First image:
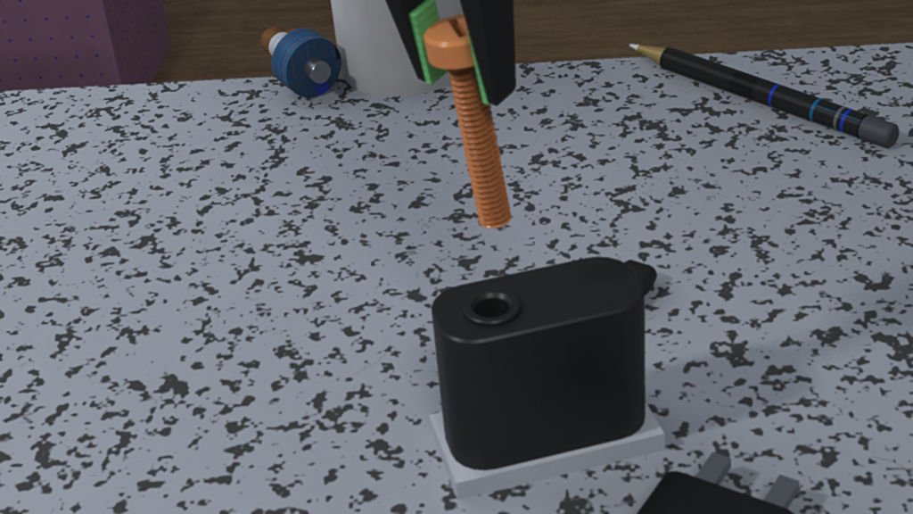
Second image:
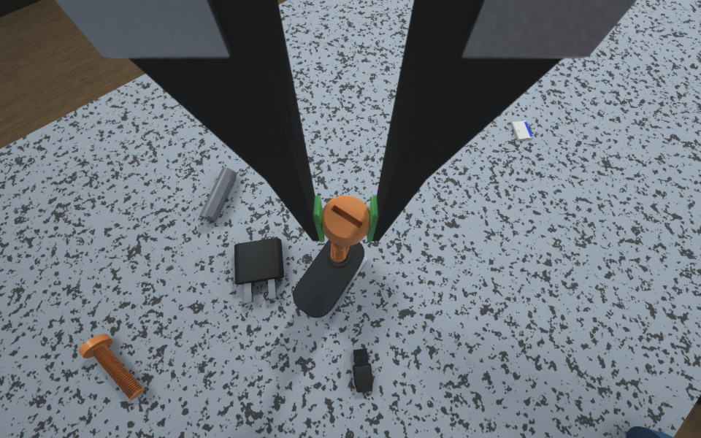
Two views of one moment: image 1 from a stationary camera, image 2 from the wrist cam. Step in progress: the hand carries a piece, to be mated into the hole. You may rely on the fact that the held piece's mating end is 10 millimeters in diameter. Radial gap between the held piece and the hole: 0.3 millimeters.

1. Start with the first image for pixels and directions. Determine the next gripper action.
Tilt the piece's top 6 degrees to the right, pivoting on its lower end. Move the piece 3.0 mm to the left and 3.3 mm nearer to the camera. Then guide it straight in.
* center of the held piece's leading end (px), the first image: (495, 220)
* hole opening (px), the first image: (491, 304)
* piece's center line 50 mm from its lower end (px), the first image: (465, 68)
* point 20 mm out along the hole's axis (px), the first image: (487, 250)
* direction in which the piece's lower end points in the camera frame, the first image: [0.18, 0.82, 0.54]
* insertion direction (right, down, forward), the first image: [0.08, 0.83, 0.56]
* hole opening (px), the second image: (339, 255)
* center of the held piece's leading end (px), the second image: (338, 254)
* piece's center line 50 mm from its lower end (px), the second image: (344, 227)
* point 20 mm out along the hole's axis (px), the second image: (338, 250)
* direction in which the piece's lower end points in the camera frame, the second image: [-0.08, 0.35, 0.93]
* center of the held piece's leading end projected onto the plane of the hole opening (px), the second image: (339, 261)
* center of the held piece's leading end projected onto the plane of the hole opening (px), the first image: (501, 297)
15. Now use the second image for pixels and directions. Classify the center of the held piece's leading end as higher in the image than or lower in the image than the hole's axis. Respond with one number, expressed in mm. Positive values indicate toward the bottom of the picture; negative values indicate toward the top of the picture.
4.4
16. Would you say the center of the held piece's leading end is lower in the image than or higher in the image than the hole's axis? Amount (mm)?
lower, 4.4 mm
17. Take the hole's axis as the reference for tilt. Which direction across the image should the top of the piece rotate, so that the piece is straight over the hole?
Left
